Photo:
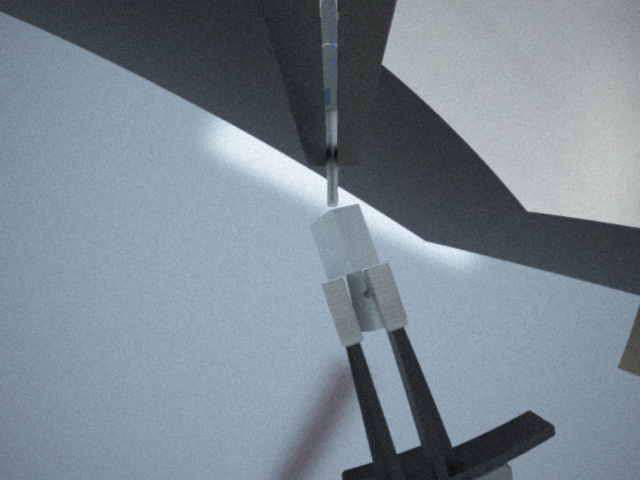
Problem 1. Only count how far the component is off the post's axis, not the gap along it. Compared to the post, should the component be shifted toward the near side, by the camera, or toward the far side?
Toward the far side, 3.9 mm.

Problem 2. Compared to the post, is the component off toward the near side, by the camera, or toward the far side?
Toward the near side, 3.9 mm.

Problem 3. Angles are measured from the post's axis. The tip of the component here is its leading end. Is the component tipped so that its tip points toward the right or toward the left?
Its tip points toward the left.

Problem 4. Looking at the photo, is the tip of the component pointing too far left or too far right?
It's pointing too far left.

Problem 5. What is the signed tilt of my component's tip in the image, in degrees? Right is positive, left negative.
-18°
